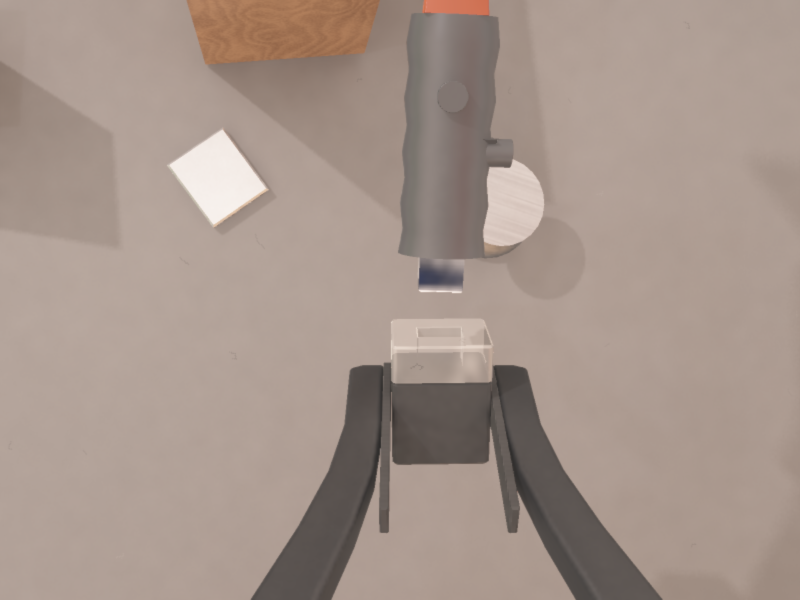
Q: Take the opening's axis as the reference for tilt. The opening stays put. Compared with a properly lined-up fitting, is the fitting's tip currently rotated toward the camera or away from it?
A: The tip is rotated 2° toward the camera.
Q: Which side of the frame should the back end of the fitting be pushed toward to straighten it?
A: Left
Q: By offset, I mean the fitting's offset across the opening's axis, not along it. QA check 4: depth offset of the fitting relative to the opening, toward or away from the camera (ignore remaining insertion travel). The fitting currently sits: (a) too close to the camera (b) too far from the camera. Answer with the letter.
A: a
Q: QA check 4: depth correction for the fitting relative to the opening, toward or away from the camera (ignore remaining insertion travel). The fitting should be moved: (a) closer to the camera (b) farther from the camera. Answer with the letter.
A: b
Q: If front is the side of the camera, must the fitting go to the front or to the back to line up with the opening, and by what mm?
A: To the back, 11 mm.
